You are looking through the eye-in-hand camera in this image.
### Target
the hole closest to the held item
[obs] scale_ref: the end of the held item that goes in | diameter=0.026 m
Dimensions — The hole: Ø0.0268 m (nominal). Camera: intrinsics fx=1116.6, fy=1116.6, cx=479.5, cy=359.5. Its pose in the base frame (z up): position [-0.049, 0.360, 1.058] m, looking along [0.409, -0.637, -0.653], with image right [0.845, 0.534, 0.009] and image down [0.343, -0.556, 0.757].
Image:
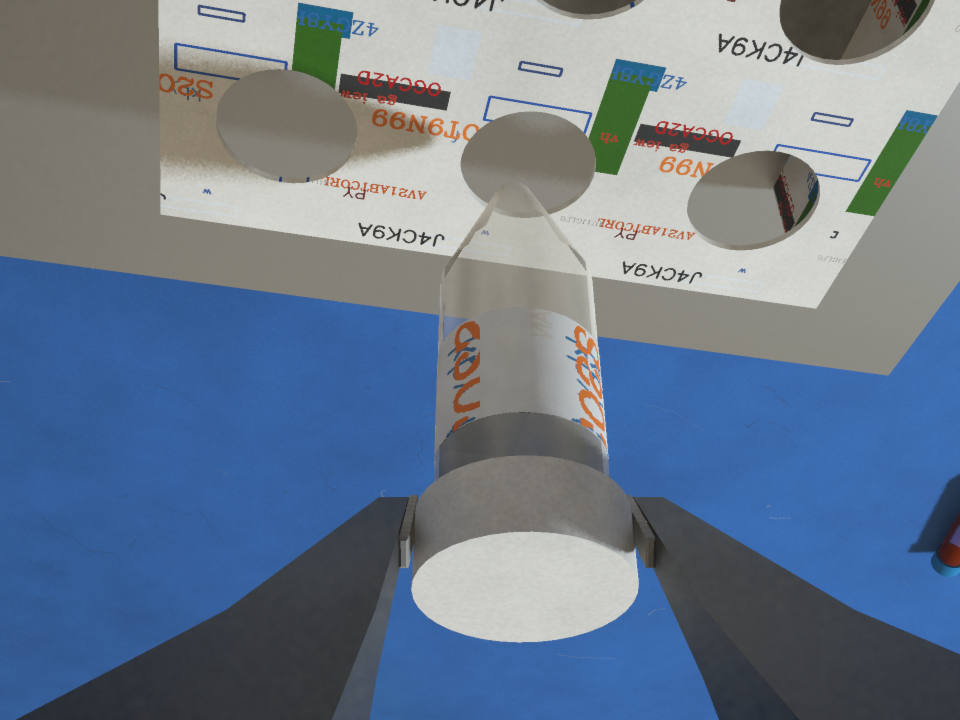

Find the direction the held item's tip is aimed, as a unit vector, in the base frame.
[0.00, 0.02, -1.00]
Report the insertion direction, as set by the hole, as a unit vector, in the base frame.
[0.00, 0.00, -1.00]
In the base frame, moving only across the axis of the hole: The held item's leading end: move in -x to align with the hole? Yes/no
No
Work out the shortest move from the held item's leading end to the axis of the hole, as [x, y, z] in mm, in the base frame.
[6.0, -3.0, 0.0]
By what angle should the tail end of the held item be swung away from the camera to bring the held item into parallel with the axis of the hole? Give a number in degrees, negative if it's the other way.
-1
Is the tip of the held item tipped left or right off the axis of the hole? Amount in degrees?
Right, 1°
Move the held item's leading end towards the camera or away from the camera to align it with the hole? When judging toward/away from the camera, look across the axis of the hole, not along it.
Away
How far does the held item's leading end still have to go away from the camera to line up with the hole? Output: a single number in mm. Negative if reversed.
6.0
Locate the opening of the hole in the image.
(528, 167)
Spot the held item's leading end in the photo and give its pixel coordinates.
(513, 195)
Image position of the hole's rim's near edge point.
(525, 111)
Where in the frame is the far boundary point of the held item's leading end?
(514, 208)
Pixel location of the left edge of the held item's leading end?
(495, 196)
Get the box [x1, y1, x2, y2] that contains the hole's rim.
[460, 111, 595, 217]
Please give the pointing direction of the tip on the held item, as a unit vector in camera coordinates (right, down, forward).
[0.00, -0.77, 0.64]
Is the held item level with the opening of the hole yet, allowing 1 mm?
No
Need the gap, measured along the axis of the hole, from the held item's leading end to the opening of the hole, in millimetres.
15.1 mm
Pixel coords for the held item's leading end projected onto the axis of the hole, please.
(531, 218)
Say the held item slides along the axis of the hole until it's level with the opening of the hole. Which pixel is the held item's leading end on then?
(511, 143)
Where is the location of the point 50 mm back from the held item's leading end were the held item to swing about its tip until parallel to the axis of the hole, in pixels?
(522, 408)
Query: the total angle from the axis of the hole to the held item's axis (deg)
1°
